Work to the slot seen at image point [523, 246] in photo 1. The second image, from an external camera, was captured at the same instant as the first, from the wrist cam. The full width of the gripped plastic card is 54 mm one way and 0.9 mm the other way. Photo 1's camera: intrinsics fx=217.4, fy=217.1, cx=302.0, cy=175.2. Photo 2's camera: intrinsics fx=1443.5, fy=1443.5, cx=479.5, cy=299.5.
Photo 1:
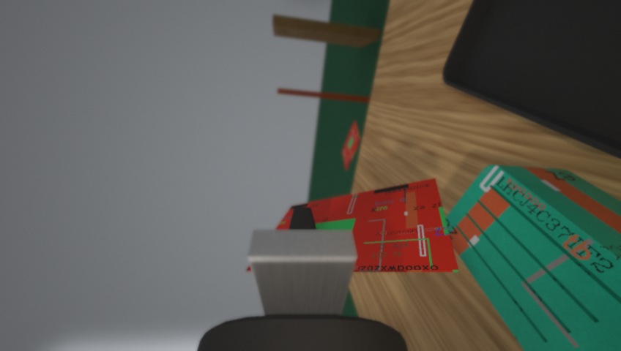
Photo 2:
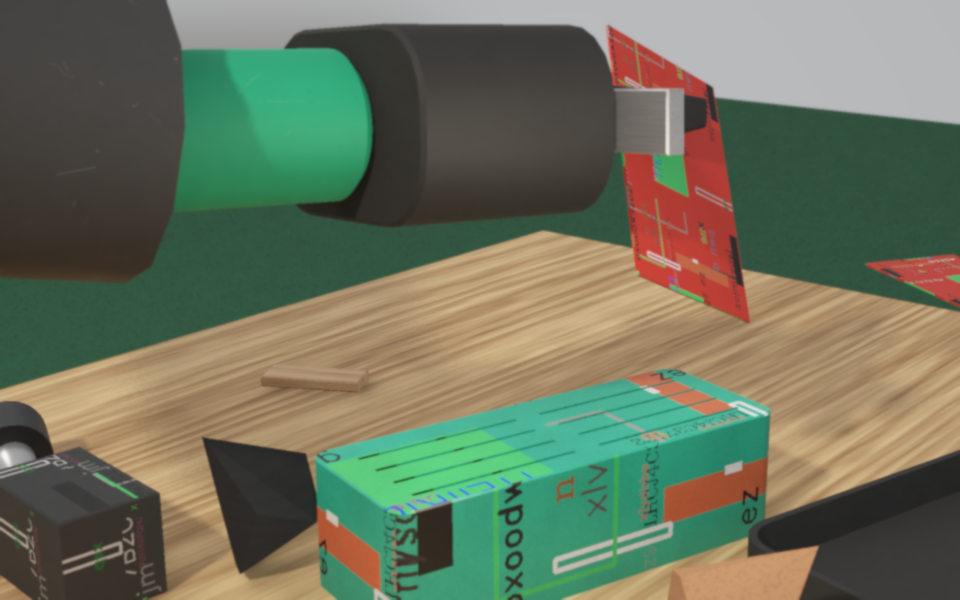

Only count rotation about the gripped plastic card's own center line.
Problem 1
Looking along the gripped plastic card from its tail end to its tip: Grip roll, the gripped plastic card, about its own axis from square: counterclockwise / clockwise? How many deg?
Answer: Counterclockwise, 9°
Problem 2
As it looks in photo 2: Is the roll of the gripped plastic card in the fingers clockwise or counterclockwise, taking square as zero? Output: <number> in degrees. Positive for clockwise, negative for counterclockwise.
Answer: 9
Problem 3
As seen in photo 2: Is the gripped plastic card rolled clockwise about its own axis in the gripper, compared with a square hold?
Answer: Yes
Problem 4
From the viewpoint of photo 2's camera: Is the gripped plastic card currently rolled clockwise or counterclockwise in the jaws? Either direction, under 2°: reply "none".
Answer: Clockwise
